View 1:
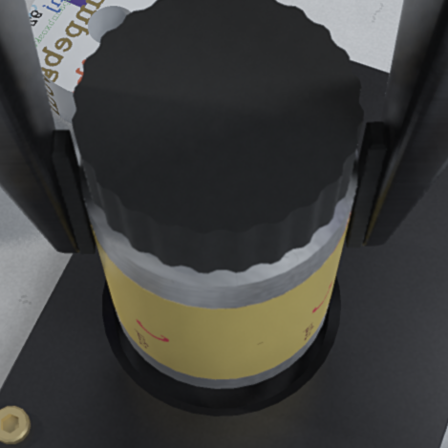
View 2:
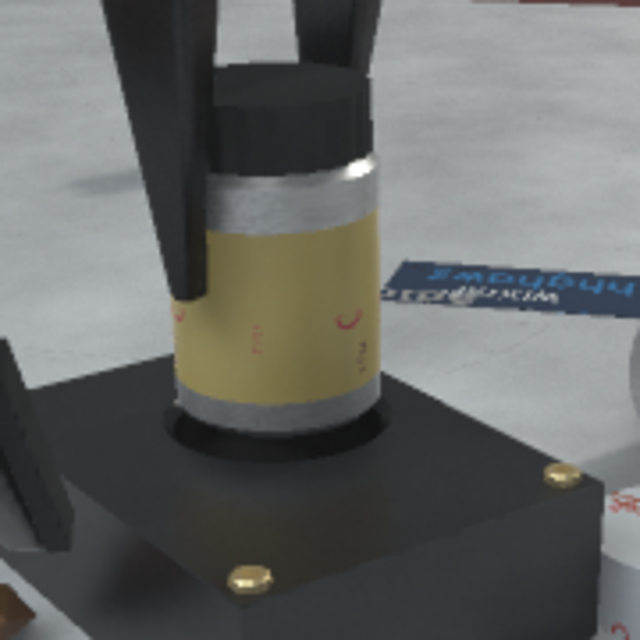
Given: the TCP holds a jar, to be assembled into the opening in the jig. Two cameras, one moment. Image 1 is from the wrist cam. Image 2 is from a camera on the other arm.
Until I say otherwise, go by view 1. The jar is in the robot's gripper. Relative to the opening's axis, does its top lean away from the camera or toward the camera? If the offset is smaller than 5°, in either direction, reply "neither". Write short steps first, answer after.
If it were straight, the jar would be seen about 23° from end-on
It's seen about 23° from end-on
Its top leans 23 - 23 = 0°
=> neither

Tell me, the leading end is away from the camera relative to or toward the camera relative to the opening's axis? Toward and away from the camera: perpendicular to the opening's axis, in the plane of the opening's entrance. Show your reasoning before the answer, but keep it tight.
View 1: leading end at (221, 289), opening at (221, 300)
View 2: leading end at (279, 400), opening at (277, 415)
Let g be the gap along the axis, d the offset away from view 1's camera, and s the offset to the right in view 1
s ≈ 0.1 mm
In view 1 it looks 2.0 mm out along the axis: 0.38 g + 0.92 d = 2.0
In view 2 it looks 2.9 mm out along the axis: 0.92 g - 0.22 d - 0.32 s = 2.9
Solving: g = 3.4 mm, d = 0.8 mm
=> Away

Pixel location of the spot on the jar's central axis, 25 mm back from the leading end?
(220, 229)

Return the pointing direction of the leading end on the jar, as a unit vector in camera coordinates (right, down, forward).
[0.02, 0.41, 0.91]

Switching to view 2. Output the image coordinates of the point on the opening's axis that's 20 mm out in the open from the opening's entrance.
(273, 319)

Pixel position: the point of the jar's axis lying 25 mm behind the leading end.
(274, 278)

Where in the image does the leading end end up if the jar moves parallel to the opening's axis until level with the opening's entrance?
(280, 416)

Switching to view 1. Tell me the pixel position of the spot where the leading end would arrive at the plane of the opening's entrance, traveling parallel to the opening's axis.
(221, 296)
